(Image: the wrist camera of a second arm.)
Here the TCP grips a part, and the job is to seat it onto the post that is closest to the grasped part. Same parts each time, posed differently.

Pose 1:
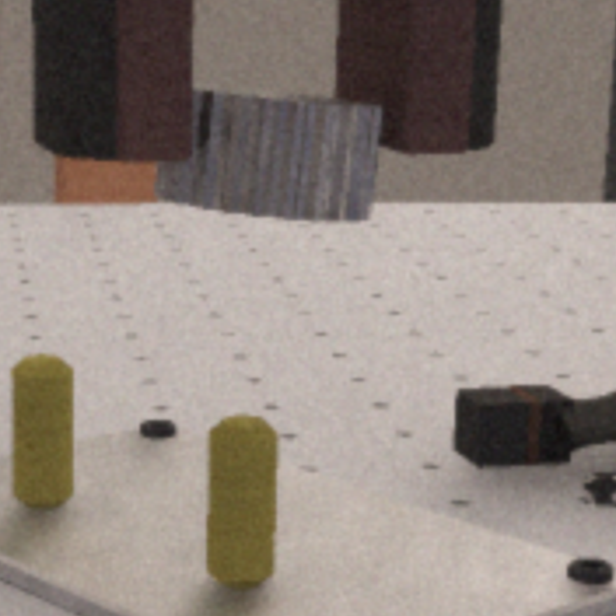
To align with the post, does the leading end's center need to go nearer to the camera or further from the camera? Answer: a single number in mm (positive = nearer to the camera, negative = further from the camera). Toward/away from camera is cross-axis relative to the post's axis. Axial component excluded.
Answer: -4

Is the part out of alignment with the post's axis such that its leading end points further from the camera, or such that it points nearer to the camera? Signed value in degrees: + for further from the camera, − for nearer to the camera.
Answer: -3
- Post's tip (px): (243, 420)
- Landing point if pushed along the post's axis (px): (256, 430)
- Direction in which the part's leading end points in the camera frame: [-0.11, 0.97, 0.24]

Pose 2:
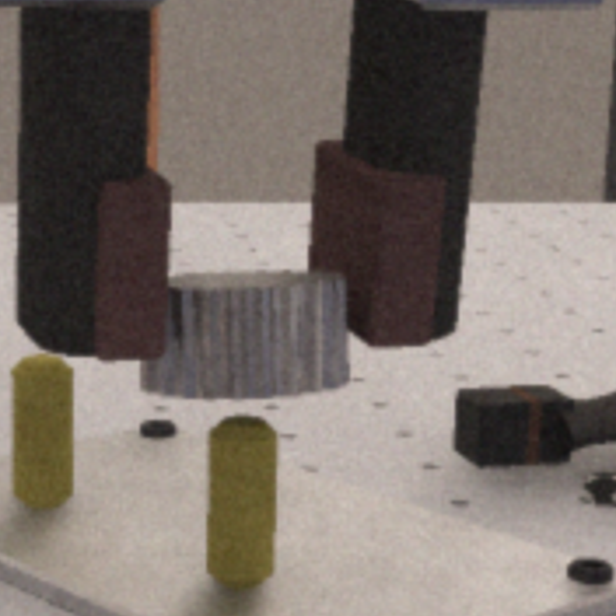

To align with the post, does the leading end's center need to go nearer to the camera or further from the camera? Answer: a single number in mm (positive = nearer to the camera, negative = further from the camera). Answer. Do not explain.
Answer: 0

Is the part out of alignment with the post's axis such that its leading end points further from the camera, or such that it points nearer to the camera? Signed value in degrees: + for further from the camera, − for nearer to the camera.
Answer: -6
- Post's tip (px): (243, 420)
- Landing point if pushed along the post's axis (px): (243, 420)
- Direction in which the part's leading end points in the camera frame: [0.03, 0.98, 0.19]
